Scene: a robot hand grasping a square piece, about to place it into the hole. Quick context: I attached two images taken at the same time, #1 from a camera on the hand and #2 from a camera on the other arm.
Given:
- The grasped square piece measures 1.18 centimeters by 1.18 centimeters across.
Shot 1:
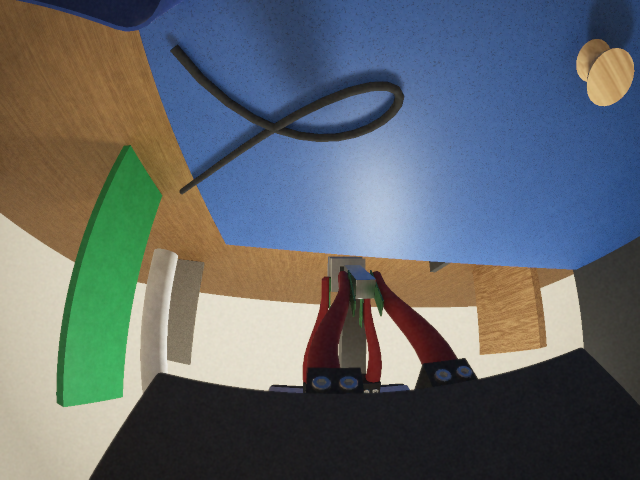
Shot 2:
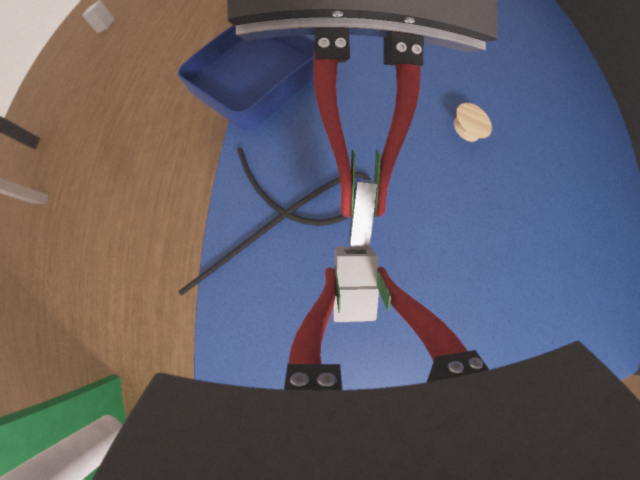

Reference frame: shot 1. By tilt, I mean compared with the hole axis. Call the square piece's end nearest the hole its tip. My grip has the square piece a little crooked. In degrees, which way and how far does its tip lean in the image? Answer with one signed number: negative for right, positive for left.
3.4°
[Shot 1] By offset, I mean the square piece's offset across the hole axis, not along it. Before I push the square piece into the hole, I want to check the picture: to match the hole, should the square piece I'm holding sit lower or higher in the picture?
lower
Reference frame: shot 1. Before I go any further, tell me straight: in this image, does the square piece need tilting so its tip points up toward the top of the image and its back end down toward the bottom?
No
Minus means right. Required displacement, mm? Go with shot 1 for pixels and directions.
2 mm
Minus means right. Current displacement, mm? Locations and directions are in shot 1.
-2 mm
